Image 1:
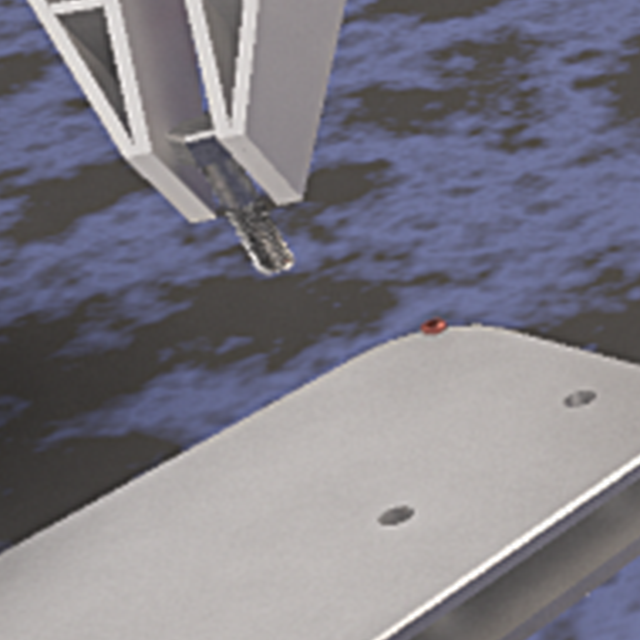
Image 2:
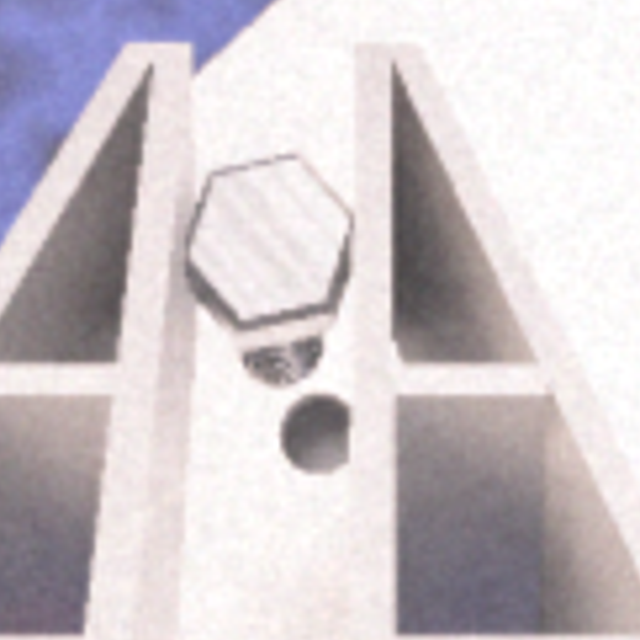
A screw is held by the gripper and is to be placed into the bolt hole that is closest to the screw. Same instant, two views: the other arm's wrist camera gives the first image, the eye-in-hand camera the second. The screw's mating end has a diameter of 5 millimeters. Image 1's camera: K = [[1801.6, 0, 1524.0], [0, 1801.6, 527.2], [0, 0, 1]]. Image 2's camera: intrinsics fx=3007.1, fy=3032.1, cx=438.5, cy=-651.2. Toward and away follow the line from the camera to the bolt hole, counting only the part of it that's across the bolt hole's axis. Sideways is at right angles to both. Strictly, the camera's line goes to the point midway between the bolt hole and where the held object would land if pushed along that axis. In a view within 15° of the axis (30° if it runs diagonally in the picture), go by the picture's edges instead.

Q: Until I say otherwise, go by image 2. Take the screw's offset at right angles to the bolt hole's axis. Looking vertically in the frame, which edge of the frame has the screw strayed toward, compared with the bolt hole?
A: The bottom edge

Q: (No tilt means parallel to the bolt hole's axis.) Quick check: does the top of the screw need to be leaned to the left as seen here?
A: Yes.

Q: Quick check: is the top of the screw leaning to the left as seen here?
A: No.
